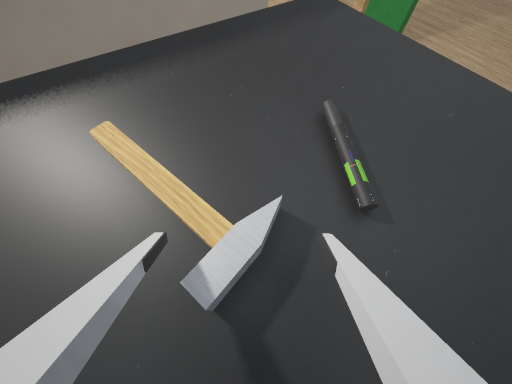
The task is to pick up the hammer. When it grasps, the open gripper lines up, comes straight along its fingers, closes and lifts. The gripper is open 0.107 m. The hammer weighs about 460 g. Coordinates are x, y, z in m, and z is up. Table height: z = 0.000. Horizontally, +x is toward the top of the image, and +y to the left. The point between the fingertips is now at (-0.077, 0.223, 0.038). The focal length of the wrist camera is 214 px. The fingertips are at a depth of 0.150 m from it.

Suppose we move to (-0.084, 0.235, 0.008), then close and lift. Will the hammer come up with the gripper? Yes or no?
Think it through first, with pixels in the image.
Open fingertips: (163, 256) and (295, 258)
Their height above the table: 0.008 m
Way in: clear.
The fingers overlap it by 0.033 m from their tips.
Width at the pads: 0.049 m
Once gripped, the pads press on it head-on.
Weight: about 460 g
Center of mass: (224, 243)
The pads can hold that.
Answer: Yes
